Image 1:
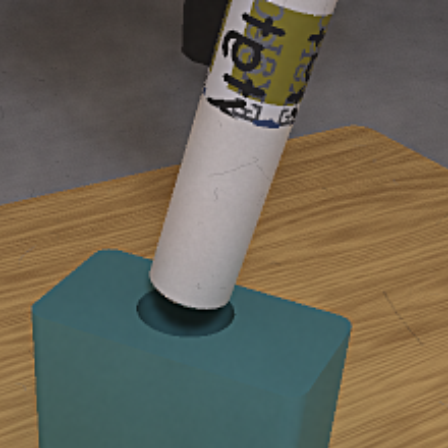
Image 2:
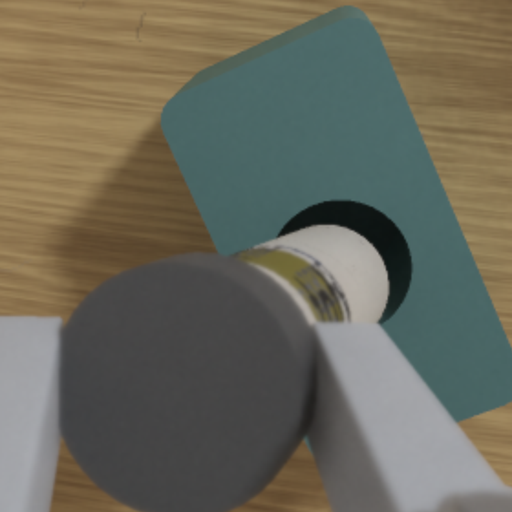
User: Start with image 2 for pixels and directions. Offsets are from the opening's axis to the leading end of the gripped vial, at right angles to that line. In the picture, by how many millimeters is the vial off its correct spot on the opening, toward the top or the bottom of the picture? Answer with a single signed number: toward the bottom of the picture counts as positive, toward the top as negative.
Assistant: +1.7 mm
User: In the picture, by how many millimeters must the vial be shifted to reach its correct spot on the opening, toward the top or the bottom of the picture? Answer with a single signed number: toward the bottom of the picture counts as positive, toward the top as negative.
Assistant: -1.7 mm
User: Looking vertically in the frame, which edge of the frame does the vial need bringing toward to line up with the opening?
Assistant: The top edge
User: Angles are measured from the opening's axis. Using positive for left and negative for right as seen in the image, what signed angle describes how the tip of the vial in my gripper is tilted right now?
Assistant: -9.3°
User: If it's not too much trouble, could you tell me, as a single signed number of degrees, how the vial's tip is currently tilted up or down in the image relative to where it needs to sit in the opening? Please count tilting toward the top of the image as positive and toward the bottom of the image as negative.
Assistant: -8.6°
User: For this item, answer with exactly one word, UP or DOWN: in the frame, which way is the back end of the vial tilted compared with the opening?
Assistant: UP
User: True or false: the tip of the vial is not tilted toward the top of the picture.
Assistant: True
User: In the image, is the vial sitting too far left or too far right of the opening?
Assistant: Left
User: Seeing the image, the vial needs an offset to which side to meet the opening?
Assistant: The right
